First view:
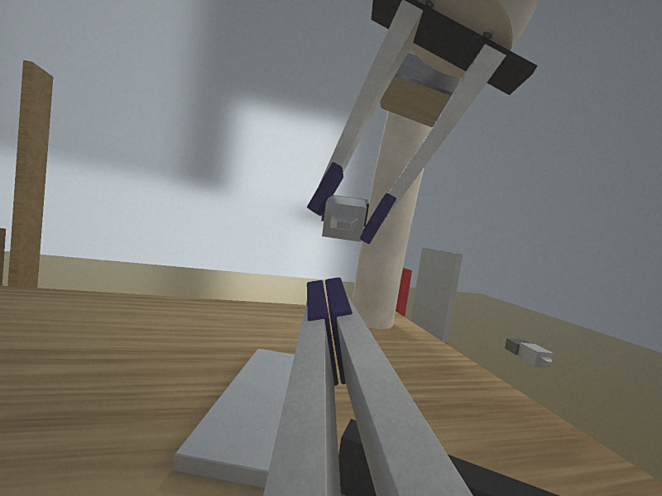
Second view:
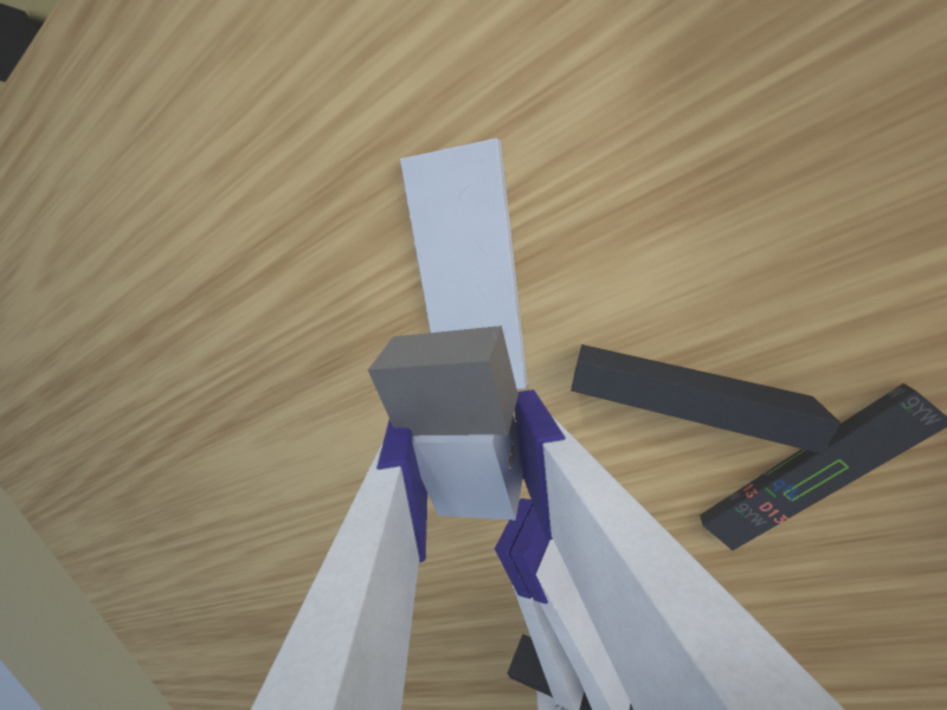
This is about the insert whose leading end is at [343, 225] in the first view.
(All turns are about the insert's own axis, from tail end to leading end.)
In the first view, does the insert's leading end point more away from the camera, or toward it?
Toward
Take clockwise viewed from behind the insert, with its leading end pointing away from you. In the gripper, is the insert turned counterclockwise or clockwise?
Clockwise
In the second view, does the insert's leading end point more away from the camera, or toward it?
Away
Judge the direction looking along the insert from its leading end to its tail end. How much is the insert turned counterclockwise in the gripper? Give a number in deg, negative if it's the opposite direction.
21.1
